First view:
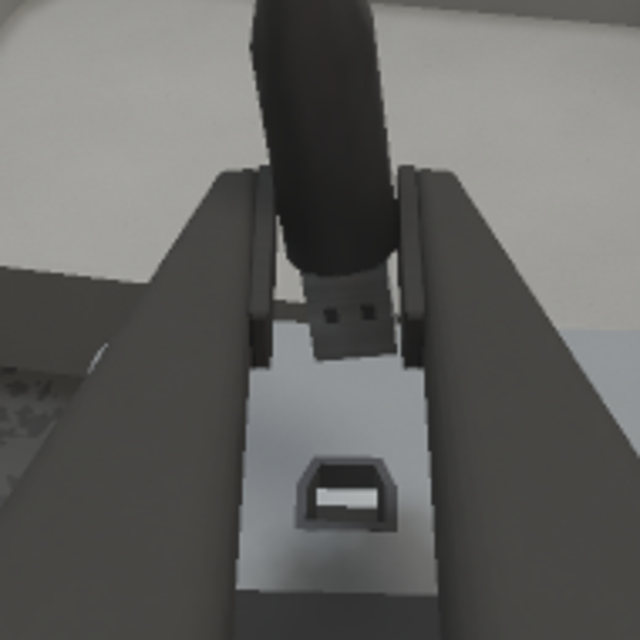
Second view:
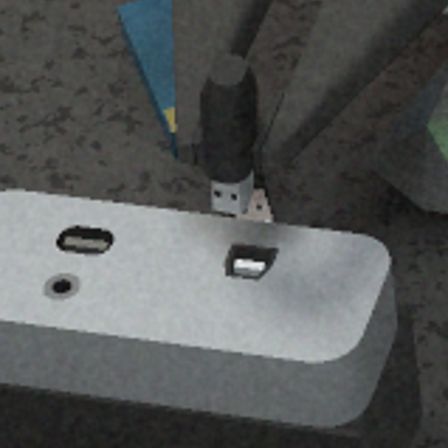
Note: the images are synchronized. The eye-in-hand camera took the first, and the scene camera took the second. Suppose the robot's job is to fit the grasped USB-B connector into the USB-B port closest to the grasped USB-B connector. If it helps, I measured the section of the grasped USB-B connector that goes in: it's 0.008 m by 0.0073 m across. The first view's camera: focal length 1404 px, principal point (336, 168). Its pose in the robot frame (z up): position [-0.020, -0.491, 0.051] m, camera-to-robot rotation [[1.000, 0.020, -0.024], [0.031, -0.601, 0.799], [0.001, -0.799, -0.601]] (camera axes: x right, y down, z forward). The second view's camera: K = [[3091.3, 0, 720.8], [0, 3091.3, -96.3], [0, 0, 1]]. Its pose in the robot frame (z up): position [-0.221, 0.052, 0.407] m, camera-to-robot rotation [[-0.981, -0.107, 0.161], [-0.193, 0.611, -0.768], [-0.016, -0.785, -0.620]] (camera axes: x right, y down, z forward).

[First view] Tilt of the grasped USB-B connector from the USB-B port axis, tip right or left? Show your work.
Tip at (356, 335)
30 mm back along its center line: (317, 69)
If it were straight, that would be at (359, 79)
The difference has a component of 42.6 px left
At about 11.65 px/mm, that's 42.6 / 11.65 = 3.7 mm
Its back end leans asin(3.7 / 30) = 7° that way, so its tip points right
So: right
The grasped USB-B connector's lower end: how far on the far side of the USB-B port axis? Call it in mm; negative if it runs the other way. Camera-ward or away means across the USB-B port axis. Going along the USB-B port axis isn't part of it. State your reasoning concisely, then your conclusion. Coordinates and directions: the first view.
The first view: tip at (356, 335), USB-B port at (346, 492)
The second view: tip at (231, 200), USB-B port at (249, 262)
Let g be the gap along the axis, d the offset away from the first view's camera, and s the offset to the right in the first view
s ≈ 0.8 mm
In the first view it looks 15.0 mm out along the axis: 0.64 g + 0.77 d = 15.0
In the second view it looks 13.4 mm out along the axis: 0.72 g - 0.64 d + 0.27 s = 13.4
Solving: g = 20.5 mm, d = 2.5 mm
So: 2.5
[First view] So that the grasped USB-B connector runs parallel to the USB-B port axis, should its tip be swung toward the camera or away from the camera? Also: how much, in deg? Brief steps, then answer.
If it were straight, the grasped USB-B connector would be seen about 46° from end-on
It's seen about 50° from end-on
Its back end leans 50 - 46 = 4° away from the camera, so its tip points toward the camera
So: away, 4°
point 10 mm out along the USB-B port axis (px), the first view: (347, 427)
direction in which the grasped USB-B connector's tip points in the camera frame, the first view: [0.12, 0.83, 0.54]
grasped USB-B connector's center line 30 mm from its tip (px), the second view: (228, 103)
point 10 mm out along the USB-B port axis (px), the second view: (243, 228)
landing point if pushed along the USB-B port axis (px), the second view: (241, 269)
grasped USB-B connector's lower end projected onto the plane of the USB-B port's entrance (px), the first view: (354, 474)
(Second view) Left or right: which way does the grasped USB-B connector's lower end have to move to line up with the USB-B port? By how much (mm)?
right, 1.7 mm
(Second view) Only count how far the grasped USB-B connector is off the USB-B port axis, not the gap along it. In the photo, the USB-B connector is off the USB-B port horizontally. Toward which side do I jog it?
The right side
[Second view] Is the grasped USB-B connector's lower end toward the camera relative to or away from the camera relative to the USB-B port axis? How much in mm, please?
toward, 1.9 mm
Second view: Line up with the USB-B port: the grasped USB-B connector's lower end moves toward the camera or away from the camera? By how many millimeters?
away, 1.9 mm
